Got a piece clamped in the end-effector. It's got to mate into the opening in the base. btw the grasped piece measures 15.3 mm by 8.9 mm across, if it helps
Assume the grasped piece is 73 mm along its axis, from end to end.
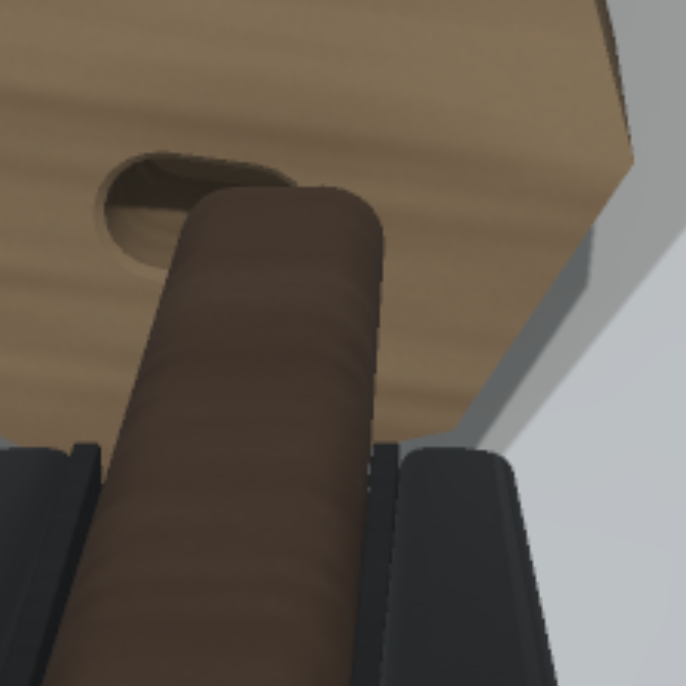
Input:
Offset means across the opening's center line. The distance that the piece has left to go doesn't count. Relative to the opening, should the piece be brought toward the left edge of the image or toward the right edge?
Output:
It should be brought toward the left edge.

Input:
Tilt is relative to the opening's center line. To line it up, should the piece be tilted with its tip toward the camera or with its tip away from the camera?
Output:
Tilt it 4.7° with its tip toward the camera.

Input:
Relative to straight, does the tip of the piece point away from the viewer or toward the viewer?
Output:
away

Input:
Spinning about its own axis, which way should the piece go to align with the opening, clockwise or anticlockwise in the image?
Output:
It should go clockwise.

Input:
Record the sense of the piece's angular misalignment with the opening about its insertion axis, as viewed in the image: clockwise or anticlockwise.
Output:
anticlockwise

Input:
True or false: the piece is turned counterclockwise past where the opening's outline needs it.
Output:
True

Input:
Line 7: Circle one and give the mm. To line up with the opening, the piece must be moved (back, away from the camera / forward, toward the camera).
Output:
Back, away from the camera, 2.5 mm

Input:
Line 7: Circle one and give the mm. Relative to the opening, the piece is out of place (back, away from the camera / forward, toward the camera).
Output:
Forward, toward the camera, 2.5 mm
